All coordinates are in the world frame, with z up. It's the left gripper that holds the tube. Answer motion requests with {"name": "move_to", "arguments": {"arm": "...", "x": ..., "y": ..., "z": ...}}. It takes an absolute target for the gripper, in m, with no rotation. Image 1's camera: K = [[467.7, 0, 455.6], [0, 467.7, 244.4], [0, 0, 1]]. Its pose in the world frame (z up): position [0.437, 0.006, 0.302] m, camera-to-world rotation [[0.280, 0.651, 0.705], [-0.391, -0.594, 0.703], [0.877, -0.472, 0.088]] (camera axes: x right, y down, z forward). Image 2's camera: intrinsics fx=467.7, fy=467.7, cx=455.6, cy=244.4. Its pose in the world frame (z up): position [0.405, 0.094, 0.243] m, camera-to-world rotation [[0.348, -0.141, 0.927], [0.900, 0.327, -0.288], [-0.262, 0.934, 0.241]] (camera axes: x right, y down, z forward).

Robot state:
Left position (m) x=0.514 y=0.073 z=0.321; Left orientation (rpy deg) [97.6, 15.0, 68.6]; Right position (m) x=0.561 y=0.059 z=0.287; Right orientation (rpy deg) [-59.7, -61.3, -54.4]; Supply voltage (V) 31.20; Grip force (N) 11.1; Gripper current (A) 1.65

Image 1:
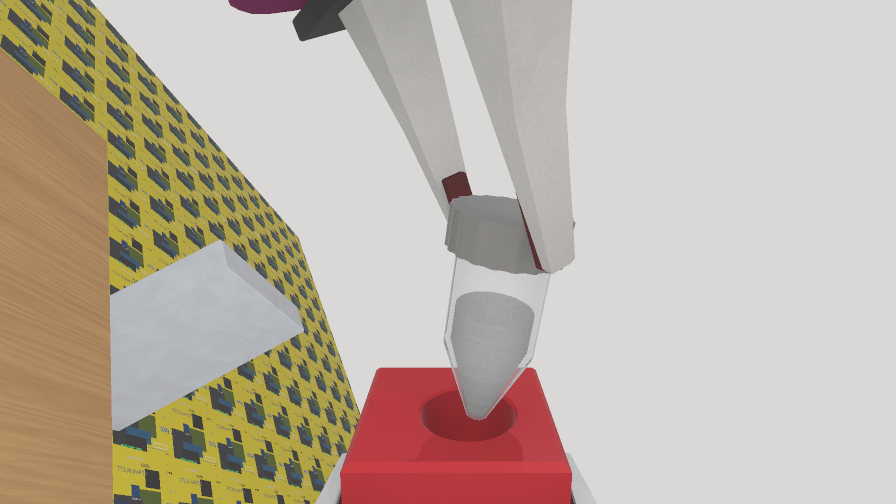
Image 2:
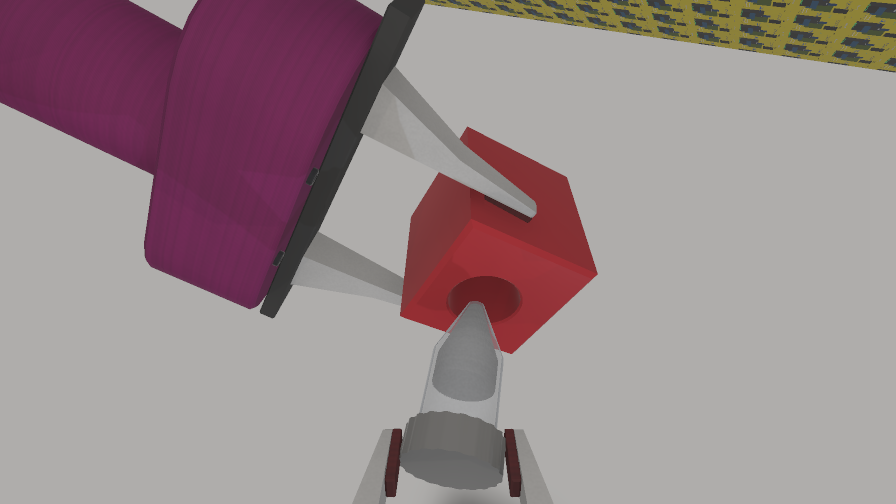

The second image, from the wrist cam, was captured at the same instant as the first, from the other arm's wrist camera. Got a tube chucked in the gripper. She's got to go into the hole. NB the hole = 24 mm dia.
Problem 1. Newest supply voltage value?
31.20 V

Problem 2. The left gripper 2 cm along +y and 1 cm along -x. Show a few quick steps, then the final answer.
Now at x=0.514 y=0.073 z=0.321
Move by x=-0.010 y=0.020 z=0.000
x: 0.514 - 0.010 = 0.504
y: 0.073 + 0.020 = 0.093
z: 0.321 + 0.000 = 0.321
=> {"name": "move_to", "arguments": {"arm": "left", "x": 0.504, "y": 0.093, "z": 0.321}}

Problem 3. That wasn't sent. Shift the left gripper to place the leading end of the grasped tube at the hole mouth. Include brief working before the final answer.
Now at x=0.514 y=0.073 z=0.321
Move by x=0.001 y=0.002 z=-0.002
x: 0.514 + 0.001 = 0.515
y: 0.073 + 0.002 = 0.075
z: 0.321 - 0.002 = 0.319
=> {"name": "move_to", "arguments": {"arm": "left", "x": 0.515, "y": 0.075, "z": 0.319}}
